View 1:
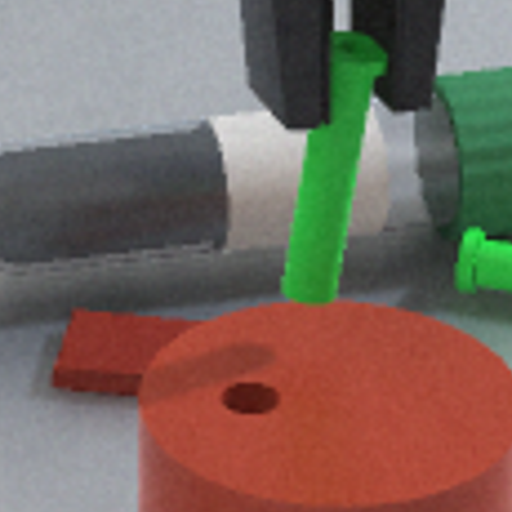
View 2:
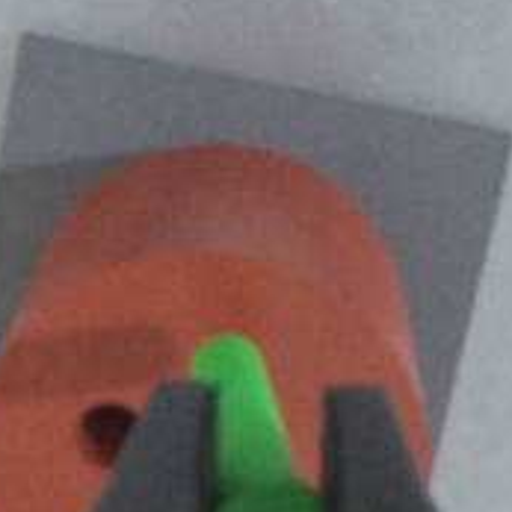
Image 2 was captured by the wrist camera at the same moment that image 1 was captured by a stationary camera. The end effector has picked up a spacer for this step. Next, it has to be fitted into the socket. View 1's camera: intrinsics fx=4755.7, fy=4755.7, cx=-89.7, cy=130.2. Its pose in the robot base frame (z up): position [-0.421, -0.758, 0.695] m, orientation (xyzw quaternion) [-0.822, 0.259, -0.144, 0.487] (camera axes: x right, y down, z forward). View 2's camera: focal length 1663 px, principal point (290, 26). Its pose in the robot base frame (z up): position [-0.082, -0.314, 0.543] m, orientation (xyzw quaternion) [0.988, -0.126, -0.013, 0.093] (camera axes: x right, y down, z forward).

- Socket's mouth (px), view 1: (250, 398)
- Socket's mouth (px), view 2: (110, 436)
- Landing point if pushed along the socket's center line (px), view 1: (307, 339)
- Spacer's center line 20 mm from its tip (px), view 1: (333, 146)
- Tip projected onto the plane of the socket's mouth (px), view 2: (229, 342)
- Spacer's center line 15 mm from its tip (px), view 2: (244, 435)
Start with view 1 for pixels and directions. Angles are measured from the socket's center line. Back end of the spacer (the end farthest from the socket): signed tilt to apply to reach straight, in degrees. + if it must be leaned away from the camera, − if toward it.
-3.5°
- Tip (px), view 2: (226, 368)
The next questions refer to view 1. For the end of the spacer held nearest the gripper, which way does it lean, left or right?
right
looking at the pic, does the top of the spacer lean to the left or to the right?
right
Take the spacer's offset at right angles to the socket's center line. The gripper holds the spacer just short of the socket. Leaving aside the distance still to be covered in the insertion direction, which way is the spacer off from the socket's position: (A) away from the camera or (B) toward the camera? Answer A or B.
A
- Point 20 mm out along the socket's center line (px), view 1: (253, 255)
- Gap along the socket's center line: 6.7 mm
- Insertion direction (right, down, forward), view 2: [0.00, -0.19, 0.98]
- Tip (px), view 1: (308, 292)
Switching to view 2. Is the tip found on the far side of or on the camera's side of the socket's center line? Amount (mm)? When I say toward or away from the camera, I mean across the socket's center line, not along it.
12.0 mm to the camera's side
